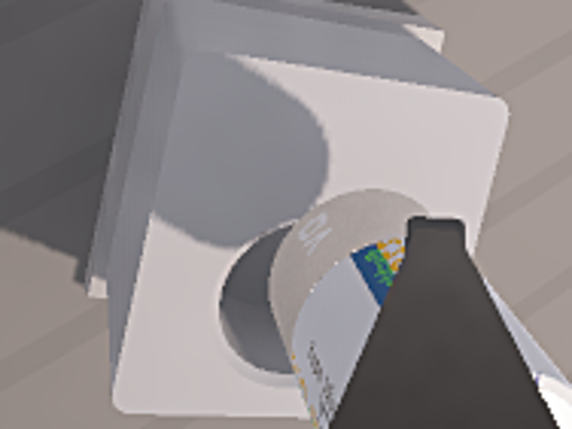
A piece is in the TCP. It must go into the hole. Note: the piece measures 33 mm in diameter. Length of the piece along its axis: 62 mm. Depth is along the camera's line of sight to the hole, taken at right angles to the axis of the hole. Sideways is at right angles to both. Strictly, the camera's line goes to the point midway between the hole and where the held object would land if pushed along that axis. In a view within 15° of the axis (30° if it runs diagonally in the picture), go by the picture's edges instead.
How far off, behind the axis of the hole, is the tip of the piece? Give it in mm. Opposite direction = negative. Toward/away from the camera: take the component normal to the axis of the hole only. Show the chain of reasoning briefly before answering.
Tip at (361, 275), hole at (304, 303)
Gap along the axis ≈ 24.7 mm
Pushed straight in, it lands at (330, 221)
Its miss has a component of 60.6 px toward the viewer
Scale that way ≈ 4.39 px/mm
Offset = 60.6 / 4.39 = 13.8 mm
Answer: -13.8
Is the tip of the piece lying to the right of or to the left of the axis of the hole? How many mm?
11.7 mm right
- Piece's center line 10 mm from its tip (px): (376, 301)
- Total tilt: 0°
